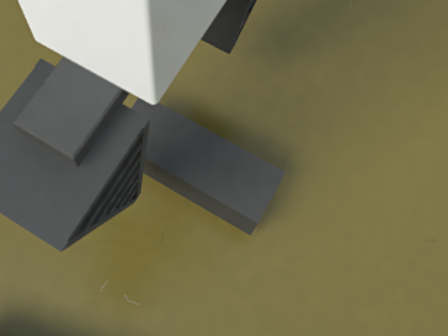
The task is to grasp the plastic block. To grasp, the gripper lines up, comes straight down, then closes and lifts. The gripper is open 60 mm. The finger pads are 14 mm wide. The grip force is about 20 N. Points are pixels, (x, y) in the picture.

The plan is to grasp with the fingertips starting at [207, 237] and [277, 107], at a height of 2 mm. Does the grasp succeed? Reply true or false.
true
